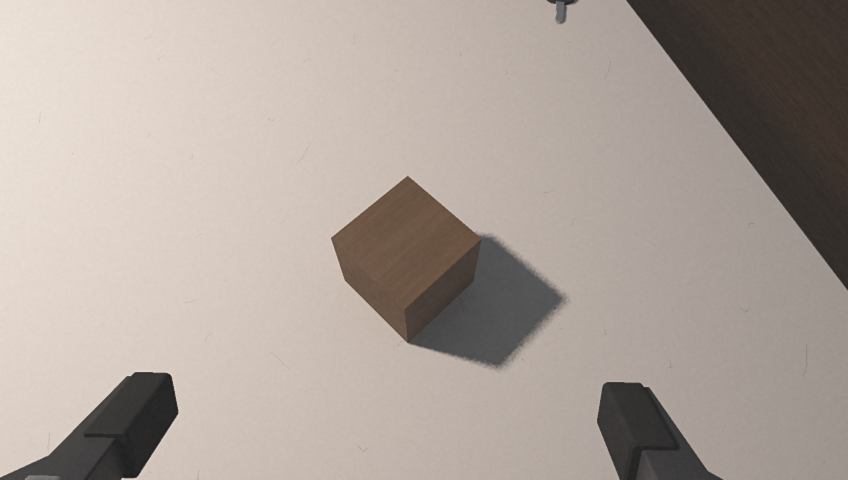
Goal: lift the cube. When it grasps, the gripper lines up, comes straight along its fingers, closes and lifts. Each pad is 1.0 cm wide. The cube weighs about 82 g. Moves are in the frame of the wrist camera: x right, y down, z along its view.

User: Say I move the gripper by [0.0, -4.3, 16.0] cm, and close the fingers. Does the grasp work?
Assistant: Yes.

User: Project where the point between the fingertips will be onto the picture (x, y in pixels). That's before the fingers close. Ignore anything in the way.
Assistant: [408, 230]

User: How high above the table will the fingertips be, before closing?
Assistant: 3.1 cm
